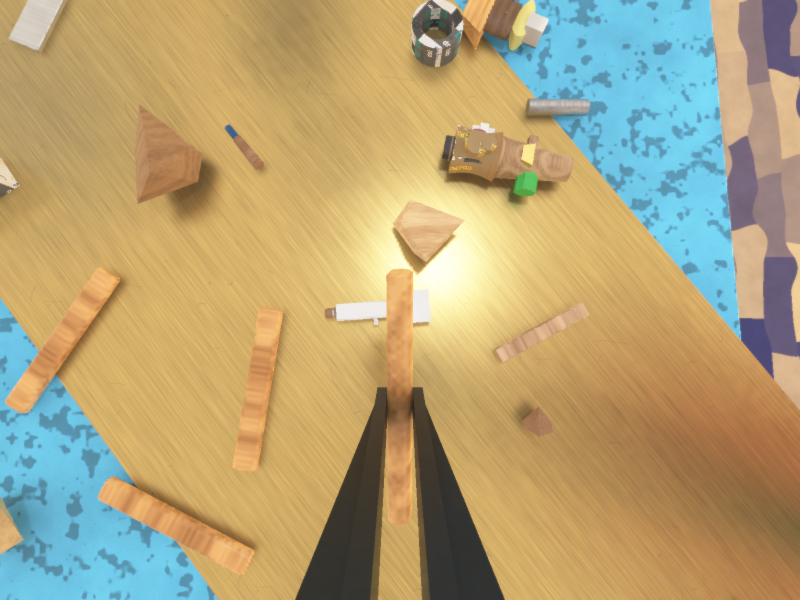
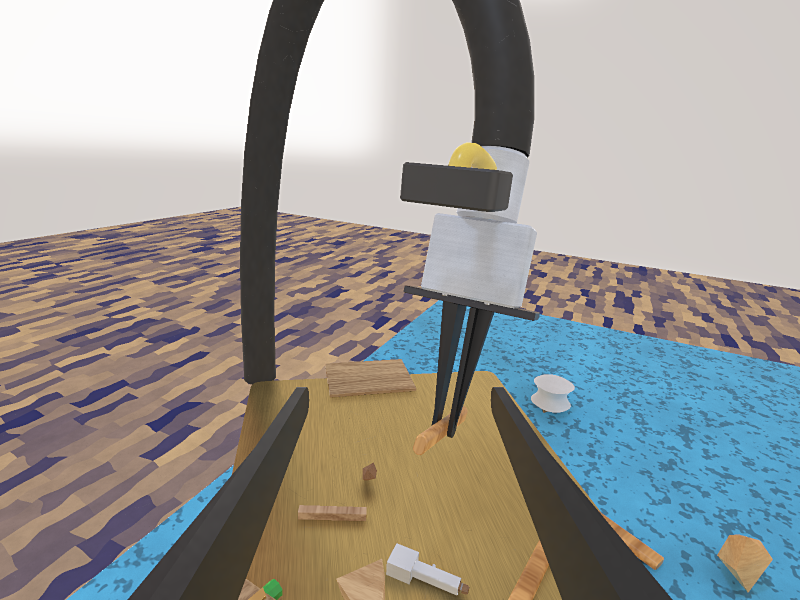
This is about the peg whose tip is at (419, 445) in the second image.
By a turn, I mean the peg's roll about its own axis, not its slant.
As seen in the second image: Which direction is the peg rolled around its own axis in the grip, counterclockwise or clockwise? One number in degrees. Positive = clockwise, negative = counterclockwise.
+7.8
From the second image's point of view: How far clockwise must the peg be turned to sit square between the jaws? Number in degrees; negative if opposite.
-7.8
